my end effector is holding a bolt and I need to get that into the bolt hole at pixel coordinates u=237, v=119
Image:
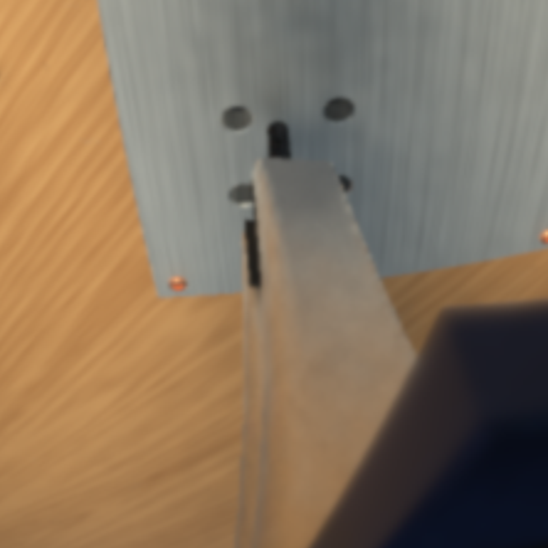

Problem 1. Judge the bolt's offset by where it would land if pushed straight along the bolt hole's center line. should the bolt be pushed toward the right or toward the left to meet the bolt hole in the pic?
toward the left
